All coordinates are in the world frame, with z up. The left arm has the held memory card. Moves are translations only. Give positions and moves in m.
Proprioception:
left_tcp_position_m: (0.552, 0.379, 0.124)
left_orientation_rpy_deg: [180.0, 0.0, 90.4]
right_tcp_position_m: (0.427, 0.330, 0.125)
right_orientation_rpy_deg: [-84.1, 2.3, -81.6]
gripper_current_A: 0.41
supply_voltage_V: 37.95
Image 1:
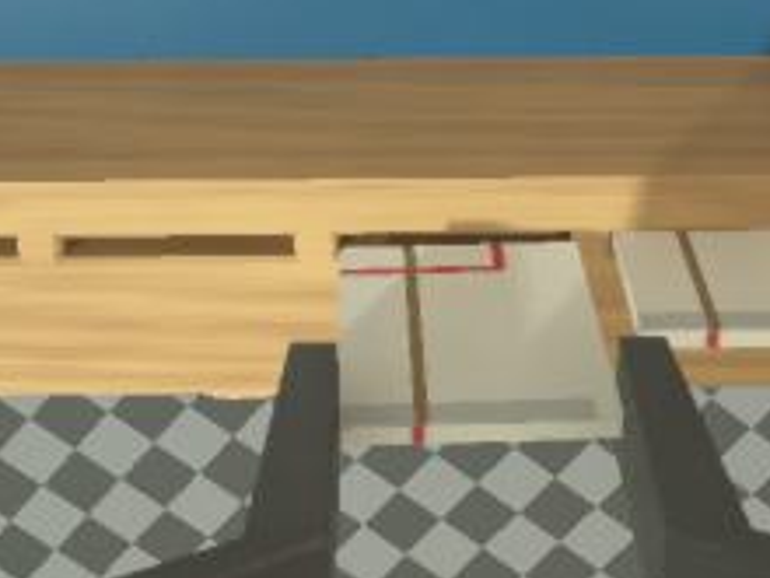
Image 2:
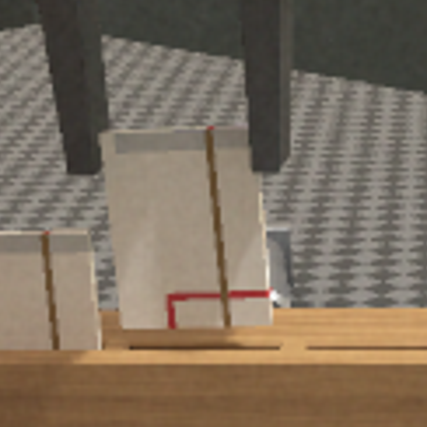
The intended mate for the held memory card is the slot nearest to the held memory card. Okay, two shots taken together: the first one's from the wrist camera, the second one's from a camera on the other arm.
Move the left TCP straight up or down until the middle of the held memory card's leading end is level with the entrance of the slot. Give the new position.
(0.552, 0.379, 0.120)
